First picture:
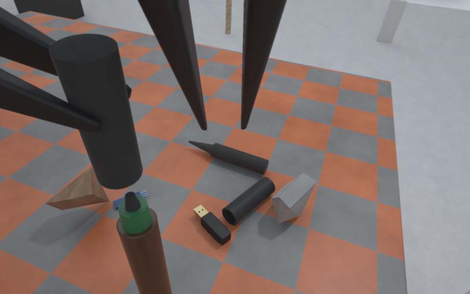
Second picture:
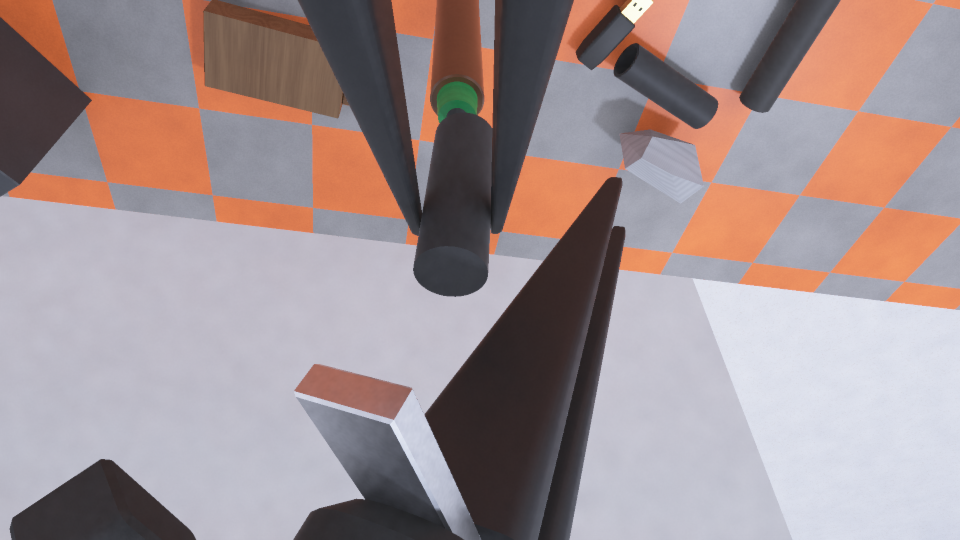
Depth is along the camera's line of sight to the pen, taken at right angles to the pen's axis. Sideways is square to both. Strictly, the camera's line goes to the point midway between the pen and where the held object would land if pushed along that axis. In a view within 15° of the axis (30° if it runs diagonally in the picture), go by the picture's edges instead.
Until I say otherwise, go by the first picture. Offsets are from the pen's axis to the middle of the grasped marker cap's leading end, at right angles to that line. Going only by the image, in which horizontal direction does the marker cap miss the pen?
Leftward

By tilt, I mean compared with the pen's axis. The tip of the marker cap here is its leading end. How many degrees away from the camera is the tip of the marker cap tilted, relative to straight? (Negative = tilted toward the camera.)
5°

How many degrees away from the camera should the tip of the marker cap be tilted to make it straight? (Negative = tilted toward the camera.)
-5°

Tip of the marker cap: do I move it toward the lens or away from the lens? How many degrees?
Toward the lens, 5°

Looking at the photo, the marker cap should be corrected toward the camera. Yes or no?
Yes
